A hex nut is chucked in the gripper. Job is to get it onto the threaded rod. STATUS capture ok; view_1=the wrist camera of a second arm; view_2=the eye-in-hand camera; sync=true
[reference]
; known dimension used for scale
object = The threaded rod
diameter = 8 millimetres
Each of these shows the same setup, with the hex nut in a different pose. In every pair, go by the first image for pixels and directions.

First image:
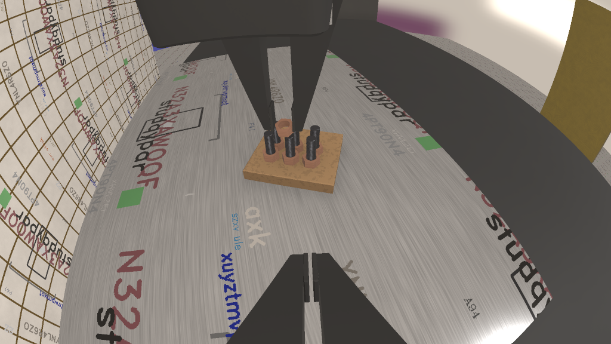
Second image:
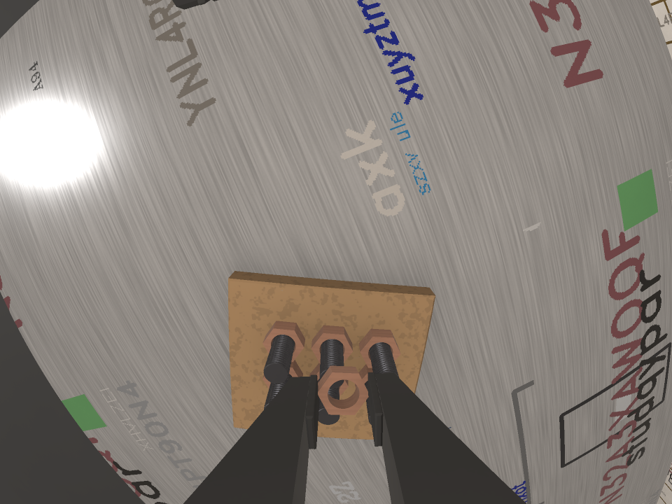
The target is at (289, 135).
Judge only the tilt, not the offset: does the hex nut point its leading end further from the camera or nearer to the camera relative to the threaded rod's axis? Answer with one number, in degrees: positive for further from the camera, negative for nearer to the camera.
13
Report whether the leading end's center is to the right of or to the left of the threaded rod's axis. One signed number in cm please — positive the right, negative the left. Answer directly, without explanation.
-0.3
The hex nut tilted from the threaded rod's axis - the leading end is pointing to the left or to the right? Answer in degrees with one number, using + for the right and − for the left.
8

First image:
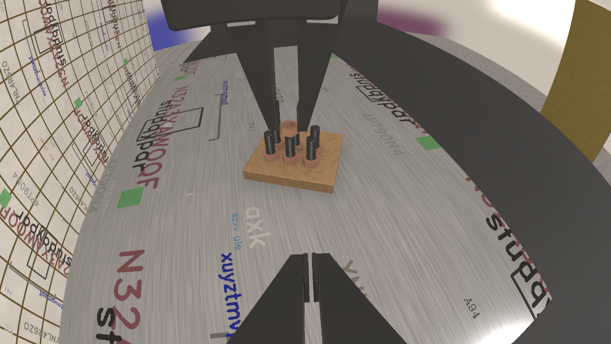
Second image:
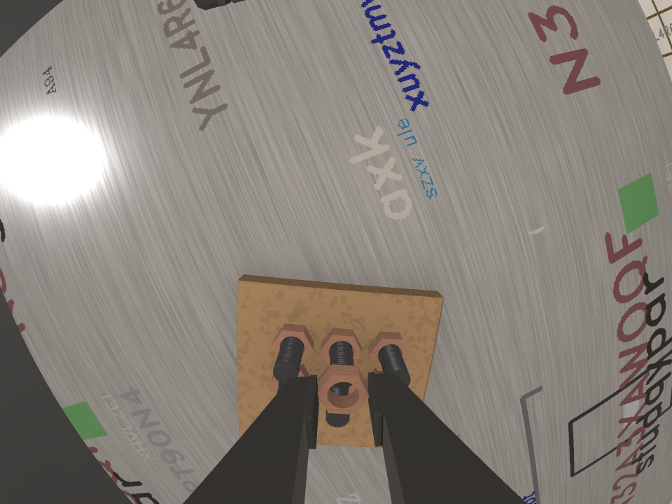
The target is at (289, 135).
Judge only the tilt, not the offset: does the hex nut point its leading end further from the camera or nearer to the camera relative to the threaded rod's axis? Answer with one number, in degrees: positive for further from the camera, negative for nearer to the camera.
0
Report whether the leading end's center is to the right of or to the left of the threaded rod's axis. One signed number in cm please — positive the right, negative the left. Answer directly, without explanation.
0.0
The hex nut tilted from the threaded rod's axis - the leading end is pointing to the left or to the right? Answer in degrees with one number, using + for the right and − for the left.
0

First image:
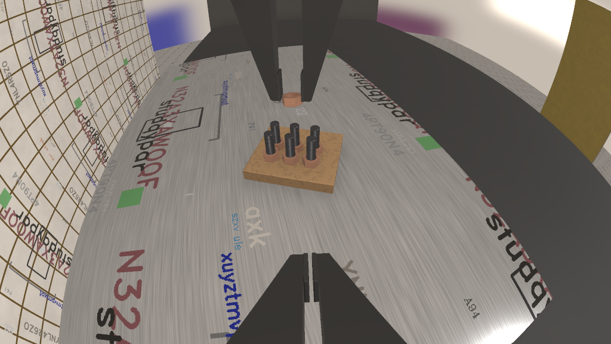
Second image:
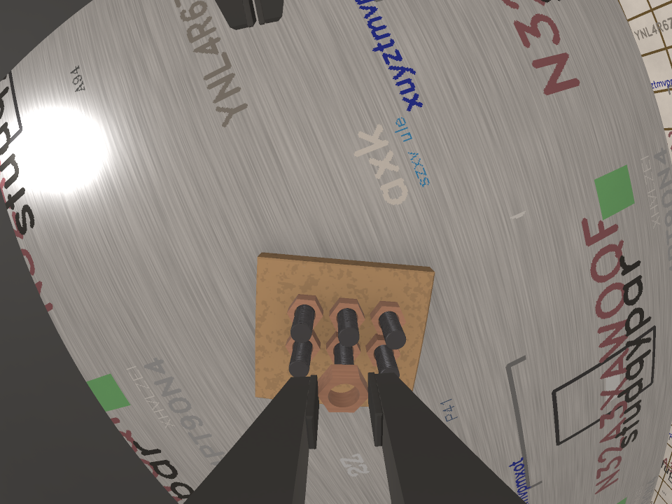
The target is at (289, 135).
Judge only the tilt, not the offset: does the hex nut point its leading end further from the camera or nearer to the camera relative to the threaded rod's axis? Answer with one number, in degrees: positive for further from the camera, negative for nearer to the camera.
-7
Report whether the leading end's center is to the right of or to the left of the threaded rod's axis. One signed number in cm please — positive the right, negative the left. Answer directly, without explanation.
0.3
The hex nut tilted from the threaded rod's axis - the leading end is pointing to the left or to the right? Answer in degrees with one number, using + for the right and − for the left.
3

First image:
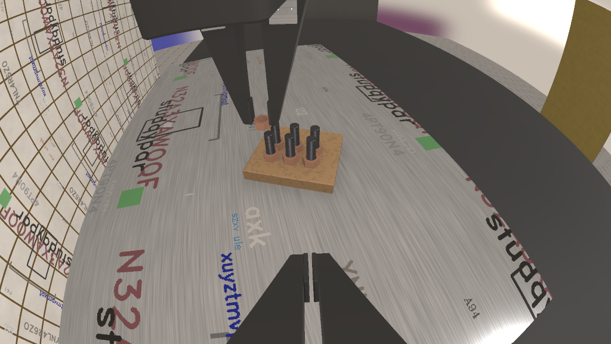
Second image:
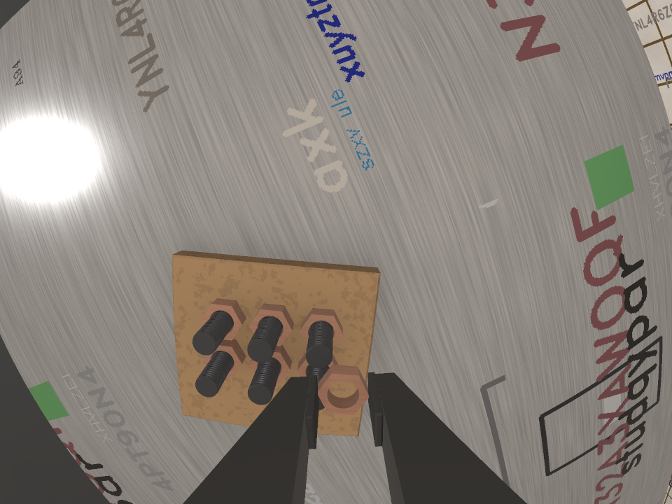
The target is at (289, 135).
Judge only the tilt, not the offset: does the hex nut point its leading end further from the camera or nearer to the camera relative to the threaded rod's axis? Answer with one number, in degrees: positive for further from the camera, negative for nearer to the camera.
5
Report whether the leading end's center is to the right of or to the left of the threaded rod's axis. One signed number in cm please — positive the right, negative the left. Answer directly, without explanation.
-2.0
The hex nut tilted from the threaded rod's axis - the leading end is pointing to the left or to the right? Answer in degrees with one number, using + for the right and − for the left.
1

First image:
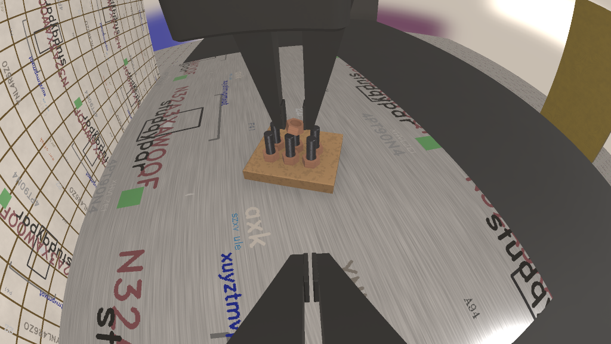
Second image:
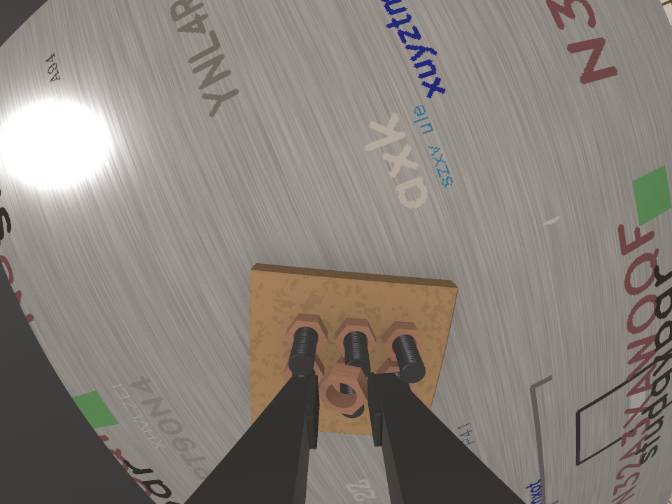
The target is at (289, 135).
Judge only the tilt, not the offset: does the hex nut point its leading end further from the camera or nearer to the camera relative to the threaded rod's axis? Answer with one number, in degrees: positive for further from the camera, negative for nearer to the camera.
1
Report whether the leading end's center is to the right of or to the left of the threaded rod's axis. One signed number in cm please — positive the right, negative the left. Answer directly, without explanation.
0.4
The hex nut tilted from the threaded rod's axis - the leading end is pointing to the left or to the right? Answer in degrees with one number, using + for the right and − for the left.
-13

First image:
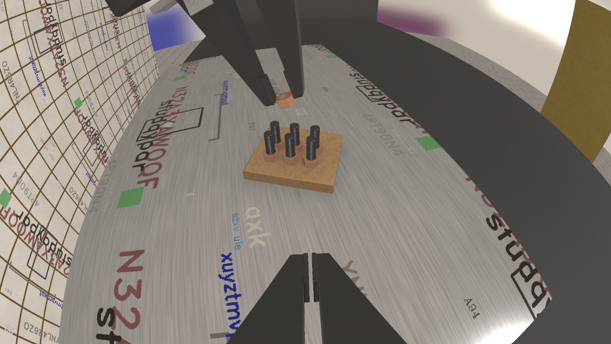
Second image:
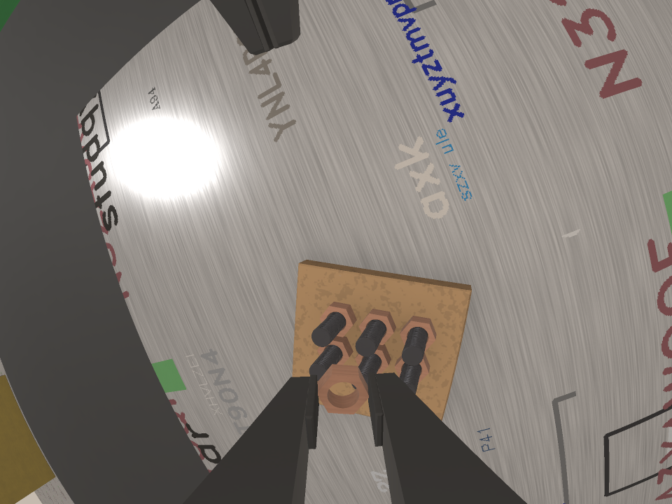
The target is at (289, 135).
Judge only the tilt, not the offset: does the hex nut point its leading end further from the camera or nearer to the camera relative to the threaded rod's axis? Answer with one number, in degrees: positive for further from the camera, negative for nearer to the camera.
-5
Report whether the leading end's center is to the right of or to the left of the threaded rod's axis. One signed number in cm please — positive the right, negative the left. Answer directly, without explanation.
0.0
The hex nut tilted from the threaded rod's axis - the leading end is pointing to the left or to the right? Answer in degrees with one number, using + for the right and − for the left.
18
